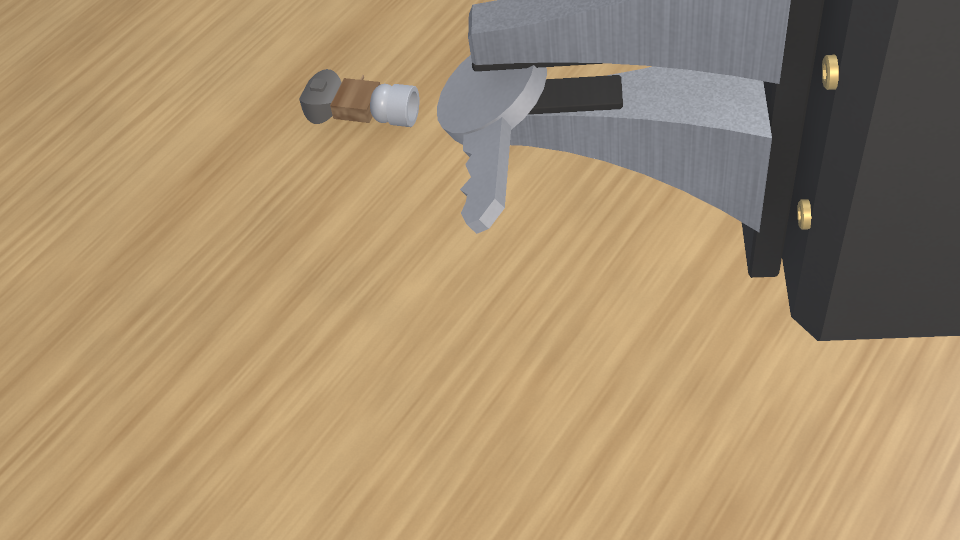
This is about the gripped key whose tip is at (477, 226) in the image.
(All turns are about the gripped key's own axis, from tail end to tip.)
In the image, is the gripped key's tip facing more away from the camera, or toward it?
Toward
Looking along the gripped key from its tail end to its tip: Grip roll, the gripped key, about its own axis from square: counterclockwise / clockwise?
Clockwise
